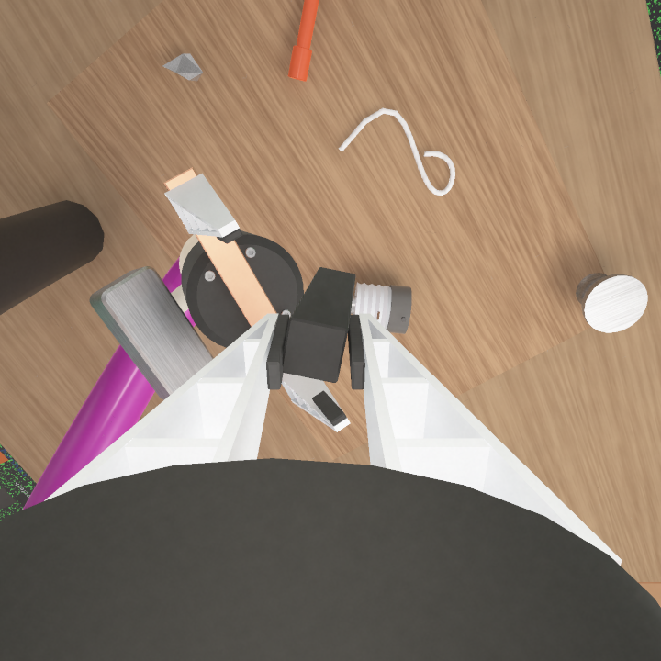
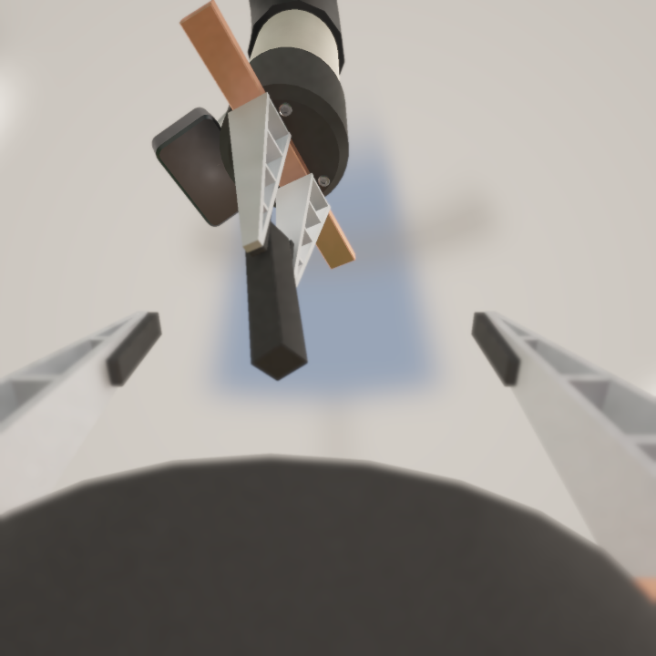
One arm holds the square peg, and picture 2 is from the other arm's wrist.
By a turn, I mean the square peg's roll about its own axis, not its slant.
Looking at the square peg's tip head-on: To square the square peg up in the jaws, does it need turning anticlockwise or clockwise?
clockwise

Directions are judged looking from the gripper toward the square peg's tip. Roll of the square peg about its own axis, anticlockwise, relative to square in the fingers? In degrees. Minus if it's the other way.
-11

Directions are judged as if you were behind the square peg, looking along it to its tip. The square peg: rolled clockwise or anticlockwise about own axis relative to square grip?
clockwise
